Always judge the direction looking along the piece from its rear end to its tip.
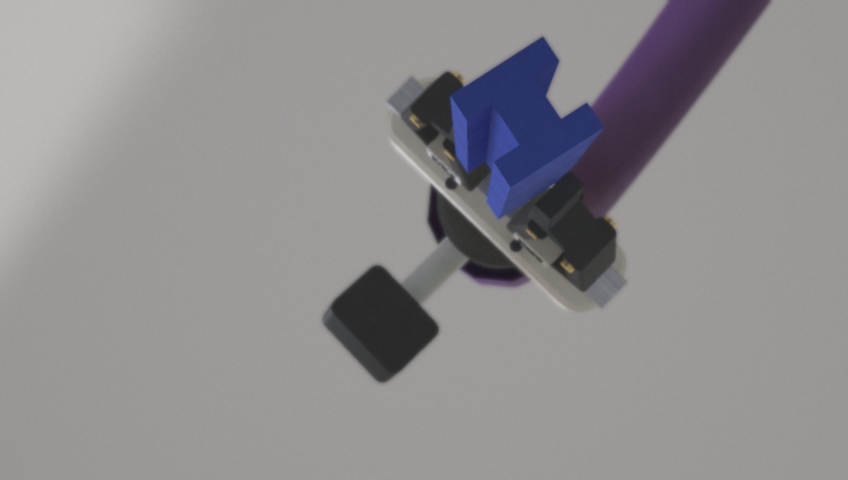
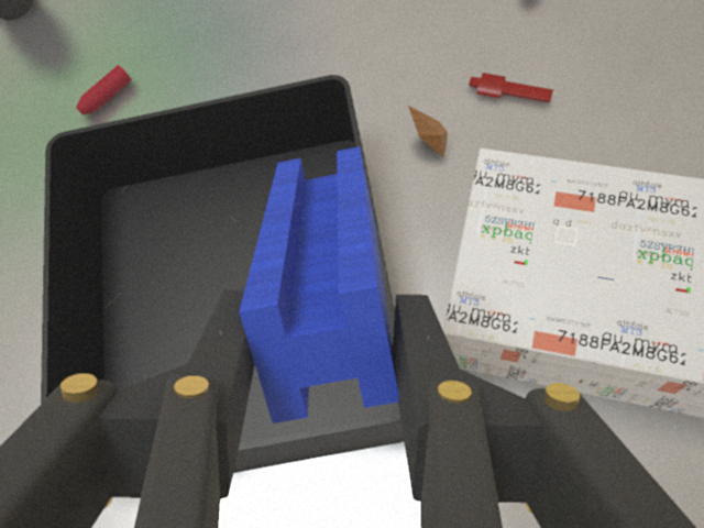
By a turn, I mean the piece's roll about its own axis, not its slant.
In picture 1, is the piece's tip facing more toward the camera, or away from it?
toward

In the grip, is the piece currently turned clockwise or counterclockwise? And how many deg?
13 deg counterclockwise
